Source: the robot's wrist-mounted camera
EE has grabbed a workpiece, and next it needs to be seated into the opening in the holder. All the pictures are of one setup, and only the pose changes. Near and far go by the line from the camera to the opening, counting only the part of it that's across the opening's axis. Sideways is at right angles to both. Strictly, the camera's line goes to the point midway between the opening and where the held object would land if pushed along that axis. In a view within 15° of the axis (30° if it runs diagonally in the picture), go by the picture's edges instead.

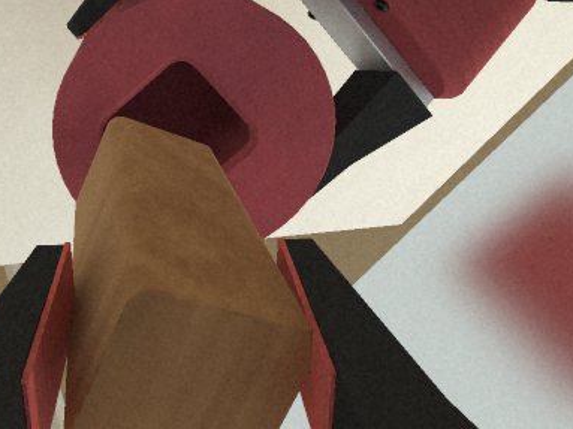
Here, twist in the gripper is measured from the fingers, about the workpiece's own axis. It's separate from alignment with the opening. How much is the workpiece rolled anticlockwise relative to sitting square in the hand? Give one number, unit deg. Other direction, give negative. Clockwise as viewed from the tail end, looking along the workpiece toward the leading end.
-24.4
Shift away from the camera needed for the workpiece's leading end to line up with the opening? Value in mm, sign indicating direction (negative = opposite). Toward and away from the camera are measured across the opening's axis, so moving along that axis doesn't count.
-7.0
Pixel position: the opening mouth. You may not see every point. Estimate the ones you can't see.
(177,135)
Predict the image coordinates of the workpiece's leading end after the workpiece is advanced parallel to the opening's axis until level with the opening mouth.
(143,161)

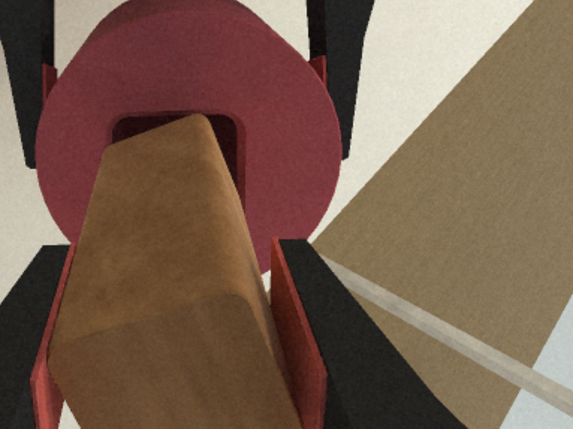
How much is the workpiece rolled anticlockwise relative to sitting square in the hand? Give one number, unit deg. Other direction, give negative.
19.9
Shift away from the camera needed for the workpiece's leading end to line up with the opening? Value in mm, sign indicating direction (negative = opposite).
-0.3
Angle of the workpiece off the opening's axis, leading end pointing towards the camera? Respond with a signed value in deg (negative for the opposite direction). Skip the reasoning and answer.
0.0
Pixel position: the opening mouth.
(175,176)
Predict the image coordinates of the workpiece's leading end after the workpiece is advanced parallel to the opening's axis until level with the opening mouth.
(171,177)

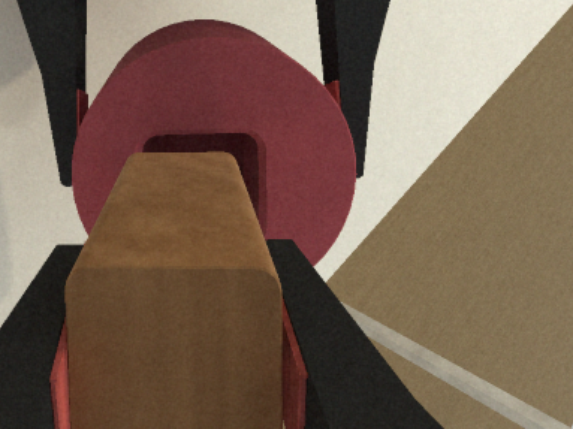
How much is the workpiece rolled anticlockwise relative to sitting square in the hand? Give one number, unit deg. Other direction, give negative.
-0.7
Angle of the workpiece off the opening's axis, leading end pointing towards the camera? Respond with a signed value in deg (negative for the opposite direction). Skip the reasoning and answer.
-6.5
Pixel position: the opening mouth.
(201,191)
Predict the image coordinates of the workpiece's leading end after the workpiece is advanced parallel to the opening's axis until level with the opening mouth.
(181,191)

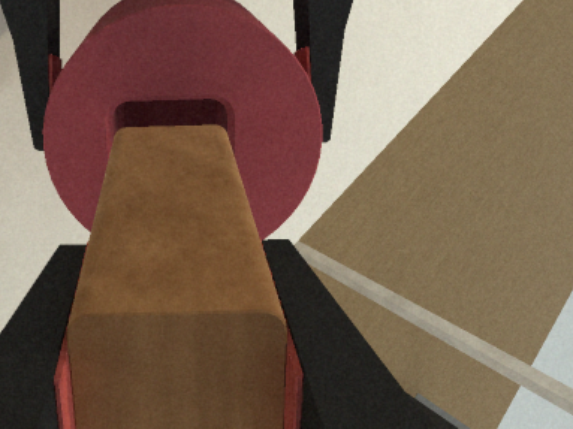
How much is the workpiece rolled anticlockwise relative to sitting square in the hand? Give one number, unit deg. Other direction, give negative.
0.0
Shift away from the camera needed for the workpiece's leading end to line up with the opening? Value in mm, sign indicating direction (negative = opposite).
0.0
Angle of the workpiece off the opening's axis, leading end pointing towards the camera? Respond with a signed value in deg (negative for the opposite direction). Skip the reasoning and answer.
0.0
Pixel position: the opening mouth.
(171,156)
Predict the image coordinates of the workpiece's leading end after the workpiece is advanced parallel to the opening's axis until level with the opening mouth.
(171,156)

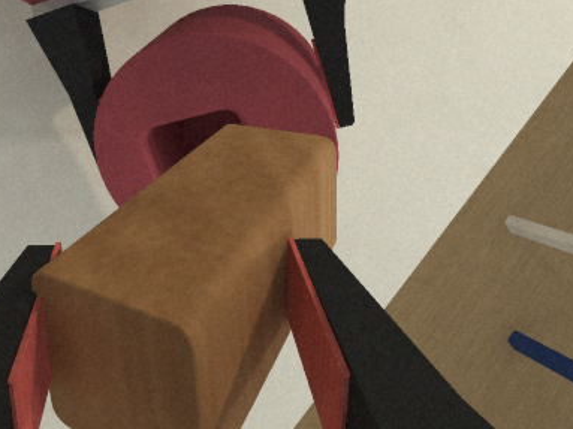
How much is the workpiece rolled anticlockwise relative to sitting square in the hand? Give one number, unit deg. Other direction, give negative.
3.5
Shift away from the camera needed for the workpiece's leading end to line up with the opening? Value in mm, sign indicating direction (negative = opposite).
18.5
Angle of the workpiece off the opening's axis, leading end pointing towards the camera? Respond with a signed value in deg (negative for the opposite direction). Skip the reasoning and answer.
4.6
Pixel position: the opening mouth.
(202,165)
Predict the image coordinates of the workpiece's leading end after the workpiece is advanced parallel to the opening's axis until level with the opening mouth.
(280,133)

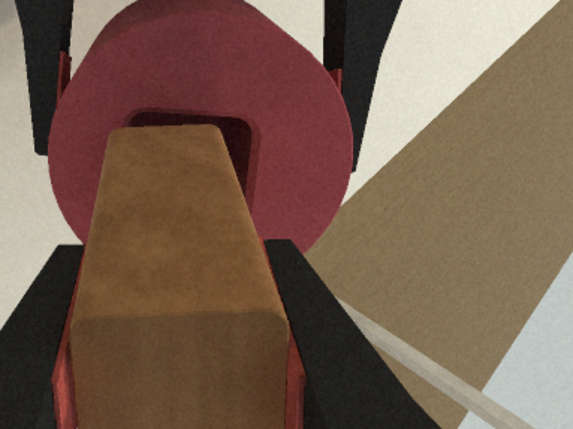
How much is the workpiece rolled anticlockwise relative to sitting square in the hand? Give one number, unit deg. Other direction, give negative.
0.0
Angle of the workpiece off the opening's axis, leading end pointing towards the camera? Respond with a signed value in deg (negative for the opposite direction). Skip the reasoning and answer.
0.2
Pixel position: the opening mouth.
(186,175)
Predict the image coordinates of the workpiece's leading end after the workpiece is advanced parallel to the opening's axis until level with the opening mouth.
(166,176)

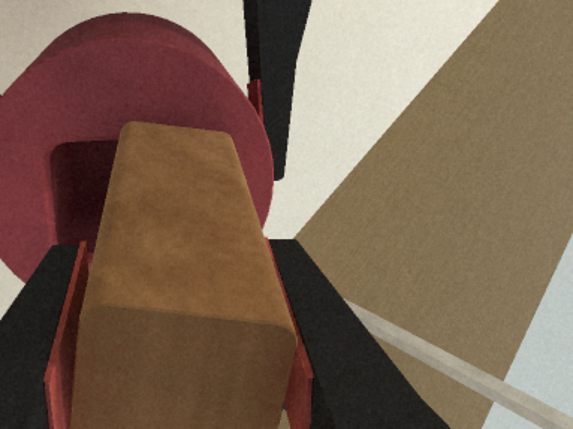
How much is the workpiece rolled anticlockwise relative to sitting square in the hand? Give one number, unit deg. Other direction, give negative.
-9.1
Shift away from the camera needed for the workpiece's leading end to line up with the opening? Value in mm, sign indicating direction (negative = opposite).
6.8
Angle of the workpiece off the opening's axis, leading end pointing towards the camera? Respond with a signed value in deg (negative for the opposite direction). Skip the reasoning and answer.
2.2
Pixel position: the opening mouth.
(113,200)
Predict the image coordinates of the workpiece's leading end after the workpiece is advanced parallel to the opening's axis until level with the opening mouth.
(170,175)

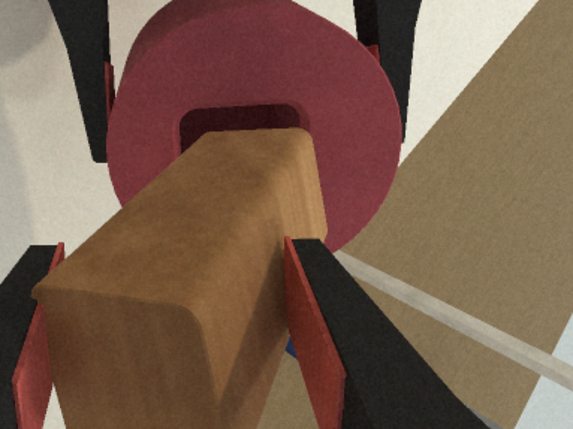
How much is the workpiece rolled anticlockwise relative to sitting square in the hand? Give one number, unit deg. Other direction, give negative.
11.3
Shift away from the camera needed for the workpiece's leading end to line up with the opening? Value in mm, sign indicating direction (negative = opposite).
-1.5
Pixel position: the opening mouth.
(241,165)
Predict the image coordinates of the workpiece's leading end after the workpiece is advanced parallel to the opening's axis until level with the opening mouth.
(254,165)
